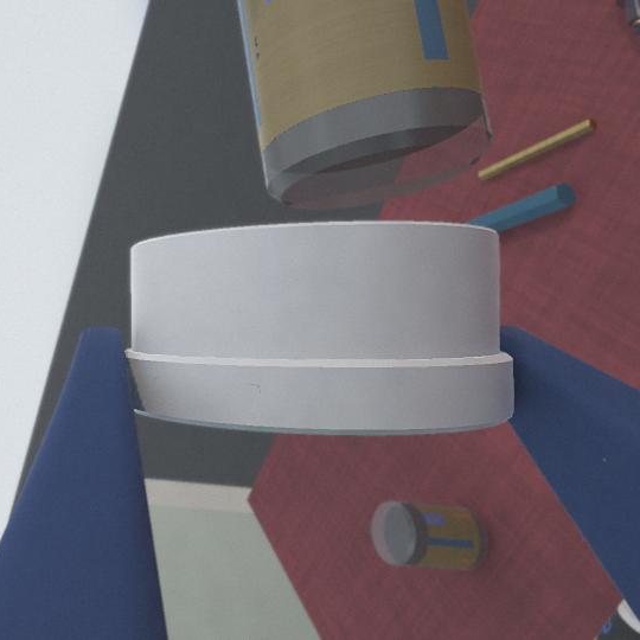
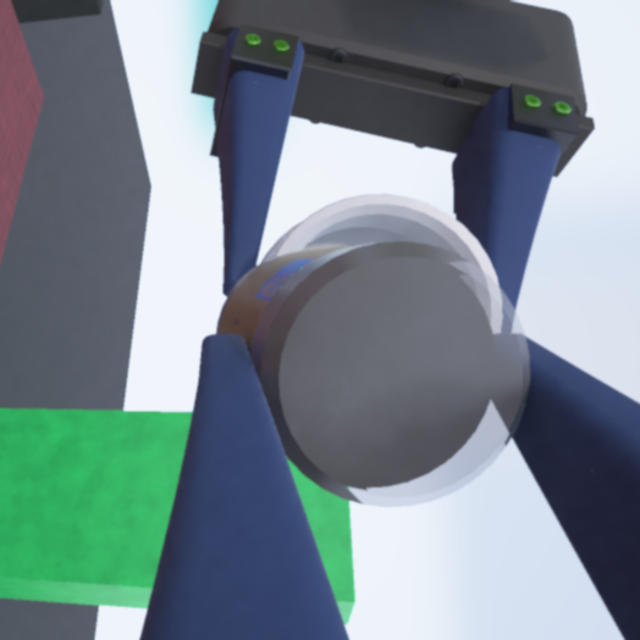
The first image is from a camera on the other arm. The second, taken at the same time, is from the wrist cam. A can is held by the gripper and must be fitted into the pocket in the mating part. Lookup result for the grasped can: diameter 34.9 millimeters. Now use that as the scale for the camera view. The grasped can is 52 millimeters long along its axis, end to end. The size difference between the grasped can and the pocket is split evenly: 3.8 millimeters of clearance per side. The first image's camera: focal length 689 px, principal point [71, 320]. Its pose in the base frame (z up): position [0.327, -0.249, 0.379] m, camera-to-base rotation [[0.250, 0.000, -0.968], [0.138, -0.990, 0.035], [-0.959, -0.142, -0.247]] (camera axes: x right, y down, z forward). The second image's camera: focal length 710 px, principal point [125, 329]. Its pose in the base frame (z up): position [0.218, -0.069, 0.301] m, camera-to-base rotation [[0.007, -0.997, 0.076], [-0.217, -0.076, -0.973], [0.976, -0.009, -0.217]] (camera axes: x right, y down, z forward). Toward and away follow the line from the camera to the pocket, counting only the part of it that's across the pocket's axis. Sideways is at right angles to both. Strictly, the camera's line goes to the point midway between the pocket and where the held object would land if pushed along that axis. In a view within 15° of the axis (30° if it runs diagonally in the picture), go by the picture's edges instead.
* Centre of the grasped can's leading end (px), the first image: [375, 181]
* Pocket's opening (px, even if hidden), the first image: [300, 244]
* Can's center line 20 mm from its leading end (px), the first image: [355, 69]
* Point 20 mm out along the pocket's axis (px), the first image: [299, 112]
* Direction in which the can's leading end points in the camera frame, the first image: [0.11, 0.98, -0.14]
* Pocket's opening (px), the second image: [380, 308]
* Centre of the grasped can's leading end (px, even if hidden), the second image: [301, 338]
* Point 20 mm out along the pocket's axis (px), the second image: [411, 297]
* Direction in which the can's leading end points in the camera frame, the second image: [0.01, -0.08, 1.00]
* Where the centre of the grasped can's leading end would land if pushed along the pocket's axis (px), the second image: [291, 342]
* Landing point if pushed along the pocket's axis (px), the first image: [375, 251]

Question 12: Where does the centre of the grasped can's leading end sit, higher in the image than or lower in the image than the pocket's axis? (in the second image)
Lower

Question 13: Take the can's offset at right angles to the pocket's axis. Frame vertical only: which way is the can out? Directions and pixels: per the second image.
Toward the bottom

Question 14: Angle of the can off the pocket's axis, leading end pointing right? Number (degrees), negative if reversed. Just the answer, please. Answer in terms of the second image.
-4

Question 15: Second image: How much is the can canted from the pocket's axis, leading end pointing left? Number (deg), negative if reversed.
+4

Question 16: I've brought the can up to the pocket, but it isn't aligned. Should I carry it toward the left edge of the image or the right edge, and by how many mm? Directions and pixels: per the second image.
The right edge, 19 mm

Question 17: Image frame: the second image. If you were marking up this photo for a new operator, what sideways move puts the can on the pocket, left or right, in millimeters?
Right, 19 mm

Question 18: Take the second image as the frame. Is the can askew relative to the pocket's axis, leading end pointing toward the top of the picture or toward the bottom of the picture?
Up

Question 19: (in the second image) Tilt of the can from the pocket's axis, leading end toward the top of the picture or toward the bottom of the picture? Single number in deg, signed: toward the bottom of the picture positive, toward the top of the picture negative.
-9

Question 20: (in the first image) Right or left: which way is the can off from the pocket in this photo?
It's off to the right.

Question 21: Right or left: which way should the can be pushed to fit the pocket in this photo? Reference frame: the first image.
It should be pushed to the left.
